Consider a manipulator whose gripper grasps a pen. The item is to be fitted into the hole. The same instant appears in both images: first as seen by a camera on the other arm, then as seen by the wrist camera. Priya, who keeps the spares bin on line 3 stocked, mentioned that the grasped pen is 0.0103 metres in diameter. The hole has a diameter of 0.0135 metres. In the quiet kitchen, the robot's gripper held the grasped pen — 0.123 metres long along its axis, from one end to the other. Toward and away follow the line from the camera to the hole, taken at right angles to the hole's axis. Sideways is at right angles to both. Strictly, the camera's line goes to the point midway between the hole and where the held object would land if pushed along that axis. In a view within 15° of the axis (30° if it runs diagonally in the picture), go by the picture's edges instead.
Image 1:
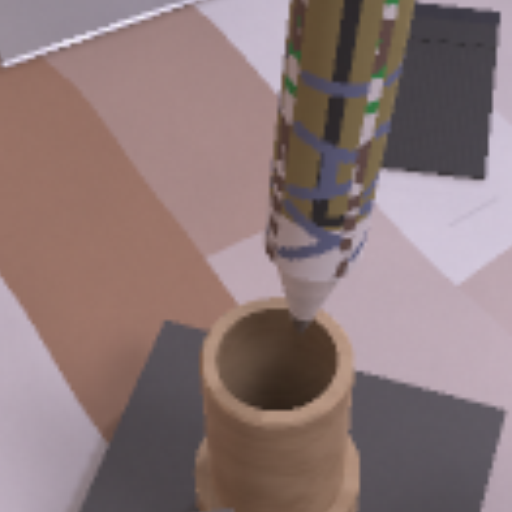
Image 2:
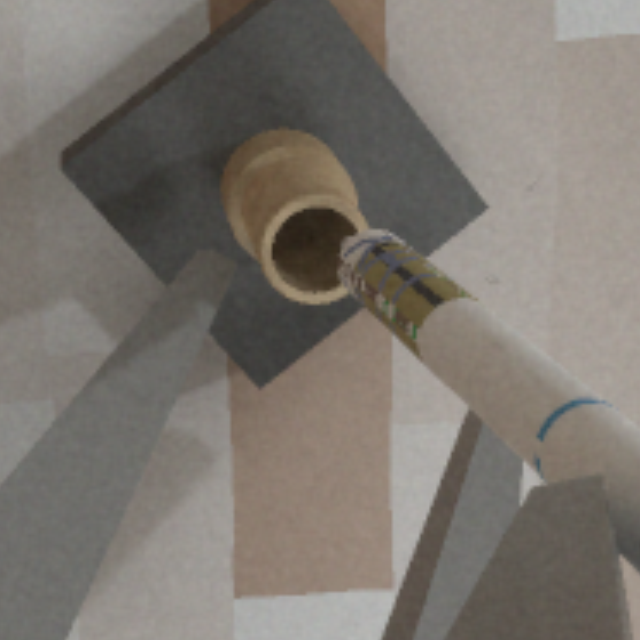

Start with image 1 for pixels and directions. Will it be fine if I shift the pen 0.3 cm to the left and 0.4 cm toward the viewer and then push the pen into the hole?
No. Tilt the pen's rear end 5° to the left and 4° toward the viewer, pivoting on its leading end. Then make that move, and push it straight in.
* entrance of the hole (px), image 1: (276, 358)
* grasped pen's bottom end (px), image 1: (299, 329)
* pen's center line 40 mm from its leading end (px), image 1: (346, 39)
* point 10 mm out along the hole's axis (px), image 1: (276, 305)
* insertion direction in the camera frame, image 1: [-0.01, 0.54, 0.84]
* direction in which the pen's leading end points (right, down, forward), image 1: [-0.10, 0.60, 0.79]
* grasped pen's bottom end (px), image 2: (345, 239)
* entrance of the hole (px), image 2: (316, 250)
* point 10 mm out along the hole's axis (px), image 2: (327, 269)
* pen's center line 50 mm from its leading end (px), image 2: (458, 339)
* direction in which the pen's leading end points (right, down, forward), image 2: [-0.37, -0.29, 0.88]
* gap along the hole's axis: 0.0 cm
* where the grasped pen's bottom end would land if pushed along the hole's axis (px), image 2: (344, 239)
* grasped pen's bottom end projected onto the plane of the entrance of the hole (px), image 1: (299, 330)
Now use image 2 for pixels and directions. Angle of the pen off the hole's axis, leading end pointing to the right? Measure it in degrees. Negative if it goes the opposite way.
-6
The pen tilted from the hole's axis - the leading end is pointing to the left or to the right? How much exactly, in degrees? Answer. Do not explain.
left, 6°
